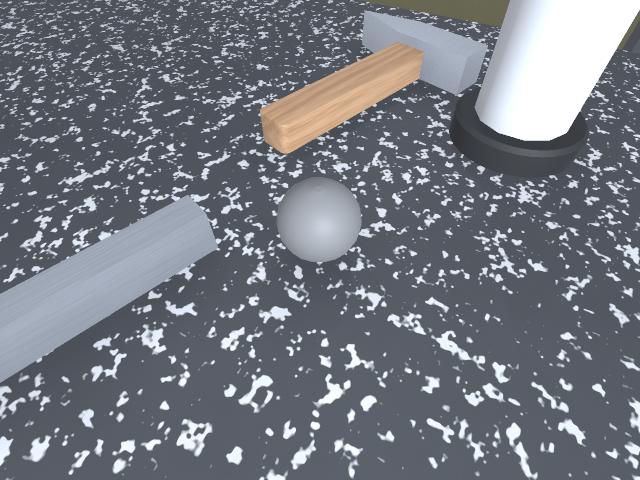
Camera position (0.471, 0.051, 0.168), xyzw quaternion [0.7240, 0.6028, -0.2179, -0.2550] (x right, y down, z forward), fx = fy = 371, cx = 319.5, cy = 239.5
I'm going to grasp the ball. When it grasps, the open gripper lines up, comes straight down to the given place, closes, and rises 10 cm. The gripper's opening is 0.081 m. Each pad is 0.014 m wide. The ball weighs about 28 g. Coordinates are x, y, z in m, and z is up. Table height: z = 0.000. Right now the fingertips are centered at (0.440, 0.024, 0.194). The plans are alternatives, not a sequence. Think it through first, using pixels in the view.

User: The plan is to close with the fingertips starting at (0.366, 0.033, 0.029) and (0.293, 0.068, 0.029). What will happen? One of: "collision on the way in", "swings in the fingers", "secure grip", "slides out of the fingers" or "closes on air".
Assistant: Open fingertips: (244, 263) and (296, 155)
Their height above the table: 0.029 m
Way in: clear.
The fingers overlap it by 0.007 m from their tips.
They meet a corner or a slope.
That's too steep for friction to hold.
Answer: slides out of the fingers

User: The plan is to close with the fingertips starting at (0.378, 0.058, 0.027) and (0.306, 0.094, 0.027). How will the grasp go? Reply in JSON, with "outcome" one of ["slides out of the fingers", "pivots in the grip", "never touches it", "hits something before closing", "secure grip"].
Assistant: Open fingertips: (301, 278) and (344, 166)
Their height above the table: 0.027 m
Way in: clear.
The fingers overlap it by 0.017 m from their tips.
Width at the pads: 0.042 m
Once gripped, the pads press on it about 10° from head-on.
Weight: about 28 g
Center of mass: (318, 220), 0.004 m horizontally from the middle of where it's gripped
The pads can hold that.
Answer: {"outcome": "secure grip"}

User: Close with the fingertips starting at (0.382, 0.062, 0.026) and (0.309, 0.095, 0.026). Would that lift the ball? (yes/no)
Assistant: Open fingertips: (311, 286) and (347, 170)
Their height above the table: 0.026 m
Way in: clear.
The fingers overlap it by 0.019 m from their tips.
Width at the pads: 0.043 m
Once gripped, the pads press on it about 10° from head-on.
Weight: about 28 g
Center of mass: (318, 220), 0.008 m horizontally from the middle of where it's gripped
The pads can hold that.
Answer: yes
